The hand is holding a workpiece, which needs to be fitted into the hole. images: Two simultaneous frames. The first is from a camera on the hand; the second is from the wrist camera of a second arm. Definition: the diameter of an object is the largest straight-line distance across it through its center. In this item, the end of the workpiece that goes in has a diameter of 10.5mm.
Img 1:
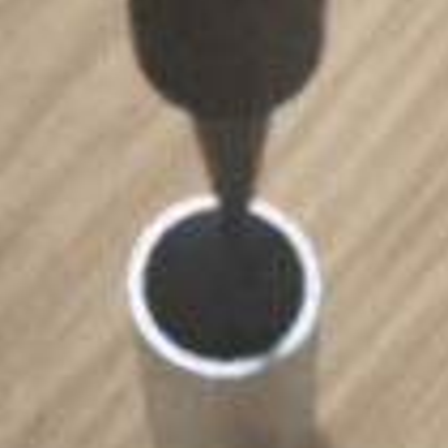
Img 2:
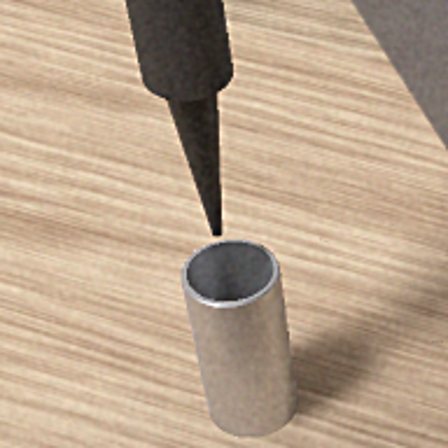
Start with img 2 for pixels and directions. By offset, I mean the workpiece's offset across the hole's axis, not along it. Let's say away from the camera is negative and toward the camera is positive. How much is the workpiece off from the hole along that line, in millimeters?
-1.3 mm

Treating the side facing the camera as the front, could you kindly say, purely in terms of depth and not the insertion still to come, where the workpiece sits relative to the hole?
Behind it

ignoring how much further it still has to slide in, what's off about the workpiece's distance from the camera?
it's too far

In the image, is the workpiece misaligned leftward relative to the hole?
Yes

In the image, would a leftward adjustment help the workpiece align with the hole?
No
